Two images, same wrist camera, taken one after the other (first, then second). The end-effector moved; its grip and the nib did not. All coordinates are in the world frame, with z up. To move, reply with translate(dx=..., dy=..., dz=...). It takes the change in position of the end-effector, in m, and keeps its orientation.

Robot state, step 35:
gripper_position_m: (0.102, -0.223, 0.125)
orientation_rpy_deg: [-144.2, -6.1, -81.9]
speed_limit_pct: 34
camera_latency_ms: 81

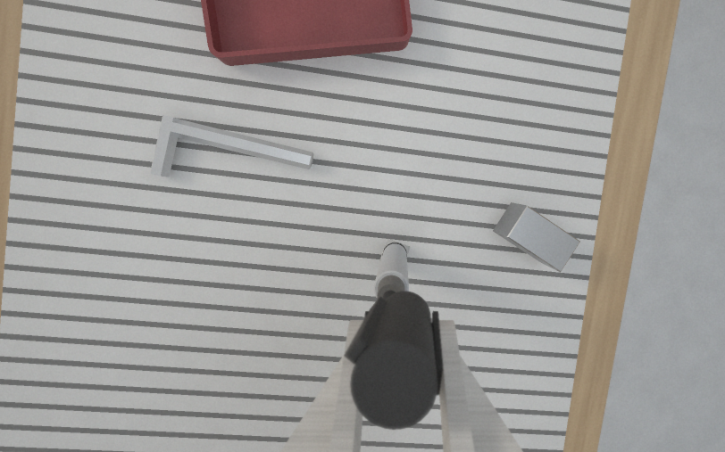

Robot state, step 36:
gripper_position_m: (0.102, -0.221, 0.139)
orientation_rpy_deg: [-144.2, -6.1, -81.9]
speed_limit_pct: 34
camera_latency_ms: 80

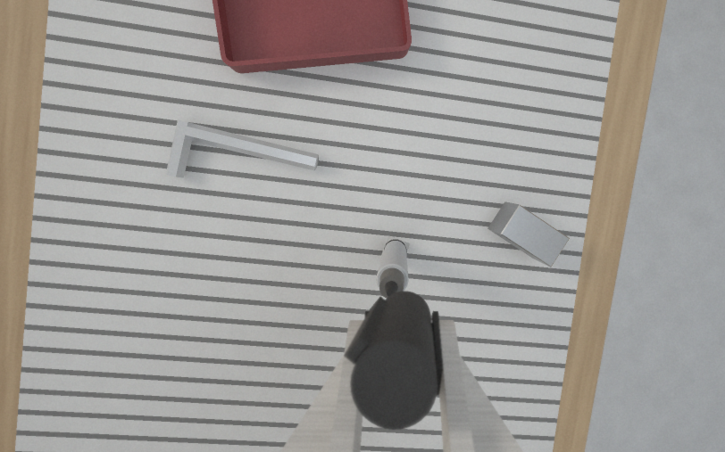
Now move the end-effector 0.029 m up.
translate(dx=0.000, dy=0.000, dz=0.029)
